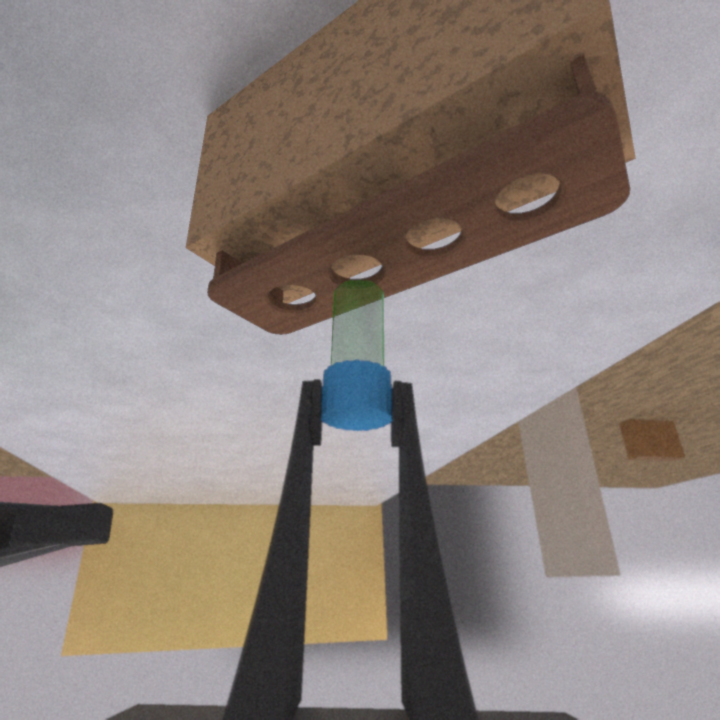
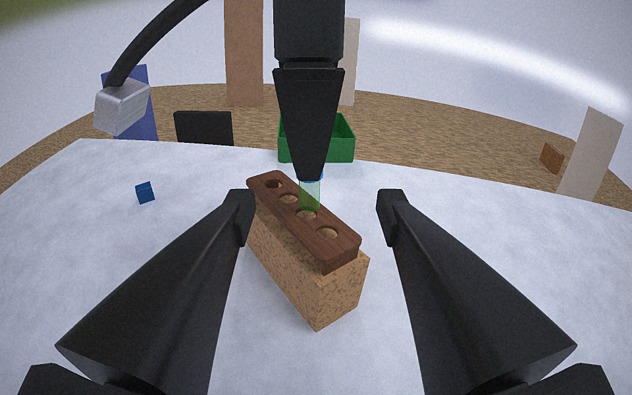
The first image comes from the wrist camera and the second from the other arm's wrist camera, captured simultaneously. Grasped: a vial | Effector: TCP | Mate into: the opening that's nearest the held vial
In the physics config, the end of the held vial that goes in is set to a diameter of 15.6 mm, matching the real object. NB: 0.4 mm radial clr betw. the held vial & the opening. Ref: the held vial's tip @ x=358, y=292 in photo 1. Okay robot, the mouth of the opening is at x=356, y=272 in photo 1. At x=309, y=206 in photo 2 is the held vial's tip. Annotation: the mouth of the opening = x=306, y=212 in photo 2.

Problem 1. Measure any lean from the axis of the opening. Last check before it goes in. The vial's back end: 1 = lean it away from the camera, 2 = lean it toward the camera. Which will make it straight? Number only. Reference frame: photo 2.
1

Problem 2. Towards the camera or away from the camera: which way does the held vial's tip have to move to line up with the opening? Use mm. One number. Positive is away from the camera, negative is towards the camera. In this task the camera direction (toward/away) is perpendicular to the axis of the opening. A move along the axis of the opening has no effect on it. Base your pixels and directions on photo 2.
-0.6
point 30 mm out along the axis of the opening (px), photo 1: x=359, y=359
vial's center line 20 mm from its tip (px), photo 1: x=357, y=349
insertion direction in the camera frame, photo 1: [-0.02, -0.90, 0.43]
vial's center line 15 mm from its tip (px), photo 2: x=309, y=191
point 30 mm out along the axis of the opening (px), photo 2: x=307, y=180
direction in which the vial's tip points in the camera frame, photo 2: [-0.01, 0.80, 0.60]
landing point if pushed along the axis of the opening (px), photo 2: x=309, y=212
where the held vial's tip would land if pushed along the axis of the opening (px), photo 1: x=358, y=277

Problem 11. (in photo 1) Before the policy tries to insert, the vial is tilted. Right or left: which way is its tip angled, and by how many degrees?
Right, 2 degrees

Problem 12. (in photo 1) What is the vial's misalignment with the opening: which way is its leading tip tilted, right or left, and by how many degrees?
Right, 2 degrees
